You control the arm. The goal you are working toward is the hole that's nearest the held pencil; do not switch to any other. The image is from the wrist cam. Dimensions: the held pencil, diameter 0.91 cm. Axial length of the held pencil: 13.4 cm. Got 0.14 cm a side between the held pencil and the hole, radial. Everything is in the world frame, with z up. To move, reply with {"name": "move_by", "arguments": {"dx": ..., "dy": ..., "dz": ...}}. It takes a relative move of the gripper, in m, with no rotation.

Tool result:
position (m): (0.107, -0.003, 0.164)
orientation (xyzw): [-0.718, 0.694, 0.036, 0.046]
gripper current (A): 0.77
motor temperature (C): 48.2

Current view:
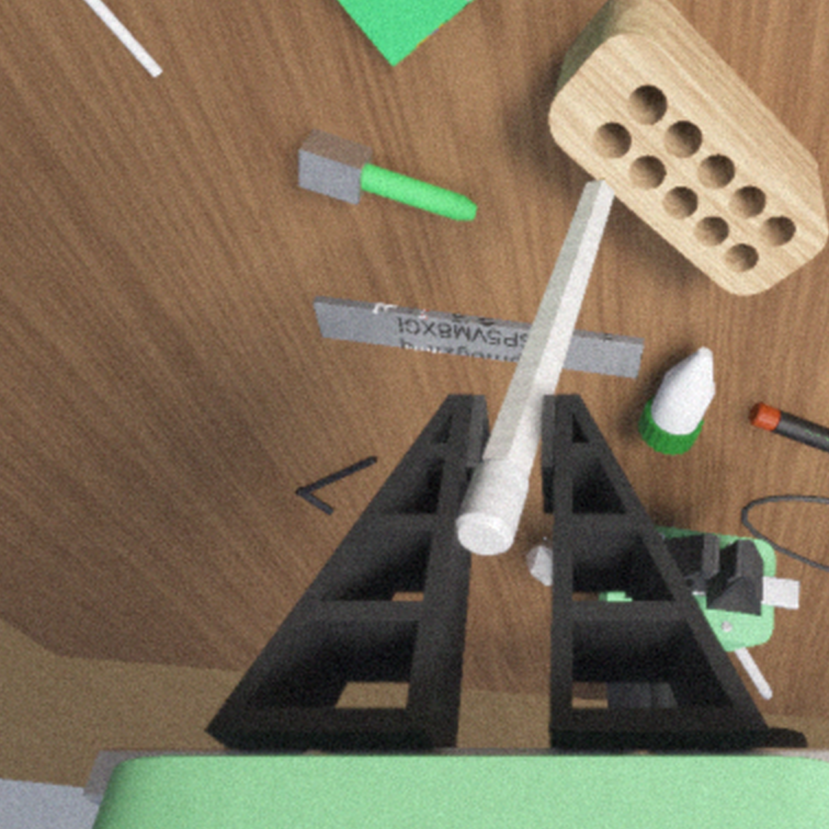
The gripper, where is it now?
(0.107, -0.003, 0.164)
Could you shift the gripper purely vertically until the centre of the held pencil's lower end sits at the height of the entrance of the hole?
{"name": "move_by", "arguments": {"dx": 0.000, "dy": 0.000, "dz": -0.025}}
